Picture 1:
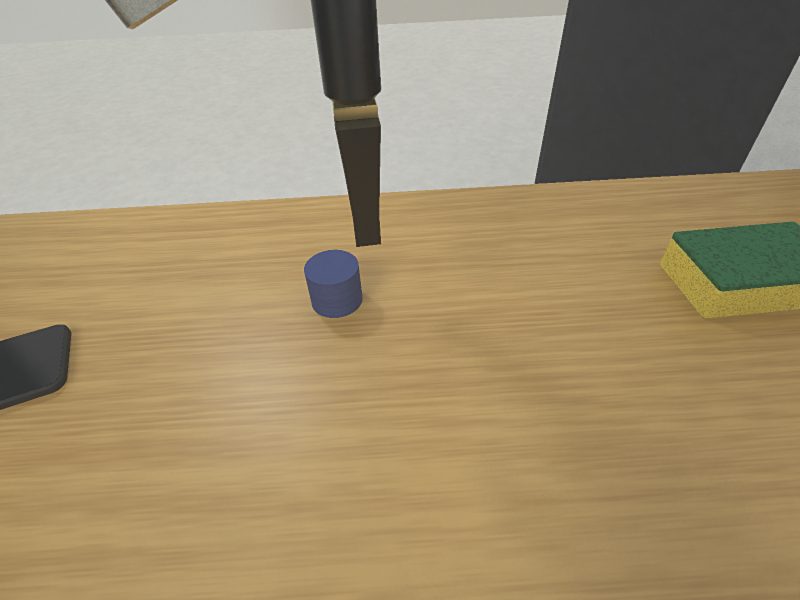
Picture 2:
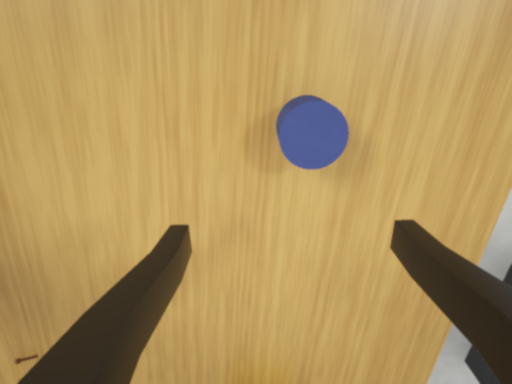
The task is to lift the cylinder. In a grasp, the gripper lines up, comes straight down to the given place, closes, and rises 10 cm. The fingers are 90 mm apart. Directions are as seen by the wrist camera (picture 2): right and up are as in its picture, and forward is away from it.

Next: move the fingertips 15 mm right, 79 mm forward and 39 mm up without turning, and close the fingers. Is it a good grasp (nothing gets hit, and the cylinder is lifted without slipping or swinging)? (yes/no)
no

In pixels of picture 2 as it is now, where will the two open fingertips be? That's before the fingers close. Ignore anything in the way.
(235, 166) and (362, 163)

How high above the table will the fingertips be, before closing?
20 mm

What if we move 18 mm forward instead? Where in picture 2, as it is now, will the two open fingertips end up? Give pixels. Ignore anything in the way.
(198, 233) and (375, 229)

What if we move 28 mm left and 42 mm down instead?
(127, 332) and (328, 329)

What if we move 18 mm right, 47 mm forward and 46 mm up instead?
(236, 150) and (386, 146)

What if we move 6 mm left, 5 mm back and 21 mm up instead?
(174, 191) and (384, 186)
